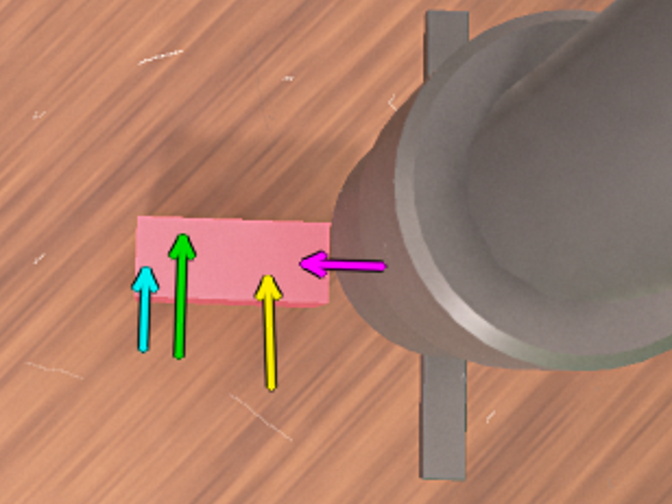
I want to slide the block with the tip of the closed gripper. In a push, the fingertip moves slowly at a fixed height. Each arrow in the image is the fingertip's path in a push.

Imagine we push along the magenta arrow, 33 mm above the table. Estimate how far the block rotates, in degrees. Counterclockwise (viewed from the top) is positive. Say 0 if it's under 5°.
0

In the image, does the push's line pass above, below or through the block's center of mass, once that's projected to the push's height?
Through it

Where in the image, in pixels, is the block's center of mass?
[228, 264]

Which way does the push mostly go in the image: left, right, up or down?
left

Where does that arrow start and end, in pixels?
From [381, 266] to [305, 263]
